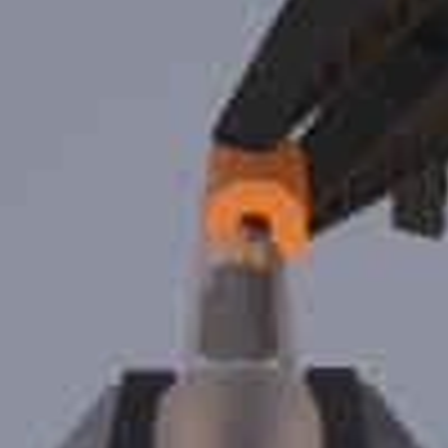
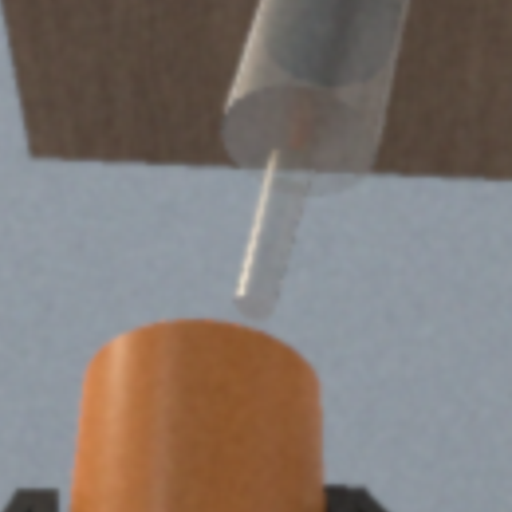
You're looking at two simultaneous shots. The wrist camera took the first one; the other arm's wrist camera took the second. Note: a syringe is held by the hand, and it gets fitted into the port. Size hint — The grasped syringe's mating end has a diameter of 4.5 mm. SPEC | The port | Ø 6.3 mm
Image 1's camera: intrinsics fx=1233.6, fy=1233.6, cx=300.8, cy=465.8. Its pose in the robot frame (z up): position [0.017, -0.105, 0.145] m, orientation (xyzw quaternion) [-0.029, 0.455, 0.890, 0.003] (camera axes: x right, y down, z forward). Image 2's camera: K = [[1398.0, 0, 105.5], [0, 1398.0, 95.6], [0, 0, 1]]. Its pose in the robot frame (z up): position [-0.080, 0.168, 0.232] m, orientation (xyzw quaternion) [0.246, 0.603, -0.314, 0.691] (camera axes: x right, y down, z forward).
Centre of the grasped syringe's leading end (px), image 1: (238, 235)
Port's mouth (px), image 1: (254, 227)
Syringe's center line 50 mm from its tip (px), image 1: (238, 343)
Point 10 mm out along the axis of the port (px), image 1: (253, 255)
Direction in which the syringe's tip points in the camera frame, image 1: [-0.05, -0.46, 0.89]
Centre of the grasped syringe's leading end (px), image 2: (253, 308)
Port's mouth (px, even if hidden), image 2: (202, 389)
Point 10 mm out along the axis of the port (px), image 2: (205, 293)
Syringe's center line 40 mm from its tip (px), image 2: (331, 16)
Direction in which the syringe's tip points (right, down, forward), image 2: [-0.28, 0.68, -0.68]
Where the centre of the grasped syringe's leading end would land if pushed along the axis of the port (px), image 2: (252, 410)
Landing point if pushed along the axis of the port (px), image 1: (239, 206)

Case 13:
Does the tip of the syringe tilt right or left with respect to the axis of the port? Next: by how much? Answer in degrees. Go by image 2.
Left, 12°

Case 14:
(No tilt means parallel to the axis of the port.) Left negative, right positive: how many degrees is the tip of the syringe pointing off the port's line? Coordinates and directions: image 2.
-12°

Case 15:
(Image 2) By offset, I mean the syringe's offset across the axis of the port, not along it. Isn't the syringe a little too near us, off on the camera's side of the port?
No

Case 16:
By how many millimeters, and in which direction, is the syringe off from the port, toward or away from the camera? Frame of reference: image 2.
2.7 mm away from the camera

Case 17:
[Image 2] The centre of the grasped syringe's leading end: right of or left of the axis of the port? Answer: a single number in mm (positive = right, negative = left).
4.2

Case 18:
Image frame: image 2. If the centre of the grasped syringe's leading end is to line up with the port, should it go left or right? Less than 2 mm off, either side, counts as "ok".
Left

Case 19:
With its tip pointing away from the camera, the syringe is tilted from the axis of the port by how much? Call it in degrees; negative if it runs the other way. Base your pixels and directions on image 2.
1

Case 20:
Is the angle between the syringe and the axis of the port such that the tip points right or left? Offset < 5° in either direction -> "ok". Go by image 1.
ok
